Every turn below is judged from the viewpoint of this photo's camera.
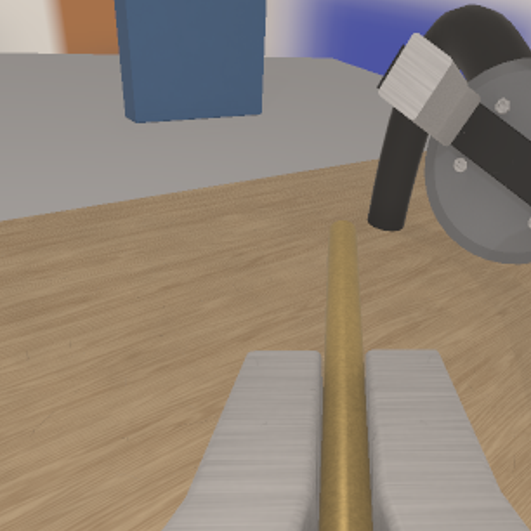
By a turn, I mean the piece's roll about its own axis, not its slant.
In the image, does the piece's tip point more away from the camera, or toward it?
Away
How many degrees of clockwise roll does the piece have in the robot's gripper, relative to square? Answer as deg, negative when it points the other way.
4.6
